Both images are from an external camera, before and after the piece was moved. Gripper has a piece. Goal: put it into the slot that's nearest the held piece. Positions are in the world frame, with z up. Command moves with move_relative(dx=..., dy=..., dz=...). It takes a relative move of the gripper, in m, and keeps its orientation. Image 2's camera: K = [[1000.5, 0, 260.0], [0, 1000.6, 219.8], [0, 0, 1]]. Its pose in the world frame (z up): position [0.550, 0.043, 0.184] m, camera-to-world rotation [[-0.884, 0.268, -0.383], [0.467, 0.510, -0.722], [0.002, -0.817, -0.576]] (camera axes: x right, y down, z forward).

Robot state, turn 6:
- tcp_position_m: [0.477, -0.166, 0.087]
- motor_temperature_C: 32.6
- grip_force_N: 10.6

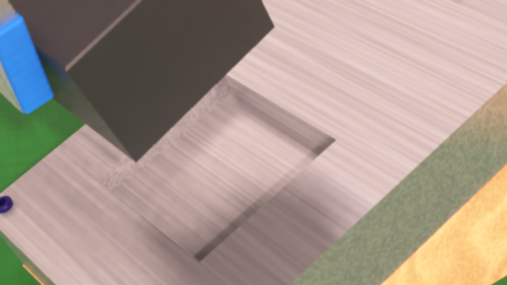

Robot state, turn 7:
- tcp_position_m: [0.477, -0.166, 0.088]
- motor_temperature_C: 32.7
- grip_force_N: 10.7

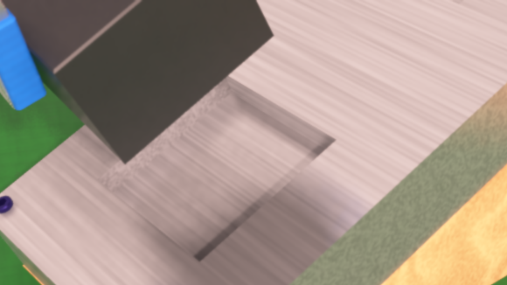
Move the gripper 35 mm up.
move_relative(dx=0.000, dy=0.000, dz=0.035)

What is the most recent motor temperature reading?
32.7 C
